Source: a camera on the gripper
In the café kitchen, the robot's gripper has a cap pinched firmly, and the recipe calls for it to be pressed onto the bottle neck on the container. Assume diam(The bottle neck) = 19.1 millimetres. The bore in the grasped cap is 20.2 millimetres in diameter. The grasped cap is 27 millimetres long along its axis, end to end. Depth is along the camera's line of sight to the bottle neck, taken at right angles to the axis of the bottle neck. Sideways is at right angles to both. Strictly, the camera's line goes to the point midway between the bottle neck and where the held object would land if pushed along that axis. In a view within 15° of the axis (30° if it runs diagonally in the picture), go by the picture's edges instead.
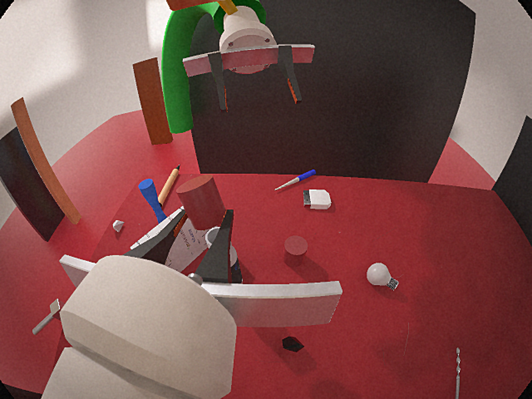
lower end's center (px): (210, 219)
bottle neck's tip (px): (217, 236)
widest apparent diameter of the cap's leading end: 37 px
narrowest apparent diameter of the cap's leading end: 16 px
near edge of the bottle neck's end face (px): (220, 245)
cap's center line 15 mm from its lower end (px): (201, 200)
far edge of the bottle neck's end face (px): (214, 227)
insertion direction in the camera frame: [0.00, 0.73, 0.68]
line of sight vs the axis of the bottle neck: 39 deg
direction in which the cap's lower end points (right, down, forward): [0.26, 0.86, 0.43]
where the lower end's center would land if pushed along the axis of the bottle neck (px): (216, 239)
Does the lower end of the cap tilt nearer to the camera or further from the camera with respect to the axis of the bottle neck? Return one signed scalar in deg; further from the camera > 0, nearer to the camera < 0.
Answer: -21
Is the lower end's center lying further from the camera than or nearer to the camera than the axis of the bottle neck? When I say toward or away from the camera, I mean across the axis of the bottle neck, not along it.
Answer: nearer
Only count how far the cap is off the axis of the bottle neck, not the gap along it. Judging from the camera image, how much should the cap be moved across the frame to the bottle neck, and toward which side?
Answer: 1.4 mm toward the right
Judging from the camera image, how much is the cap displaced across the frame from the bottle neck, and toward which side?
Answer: 1.4 mm toward the left
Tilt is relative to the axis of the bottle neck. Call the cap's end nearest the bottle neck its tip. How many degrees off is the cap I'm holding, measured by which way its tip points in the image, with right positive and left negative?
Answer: 8°
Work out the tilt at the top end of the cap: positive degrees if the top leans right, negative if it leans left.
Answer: -8°
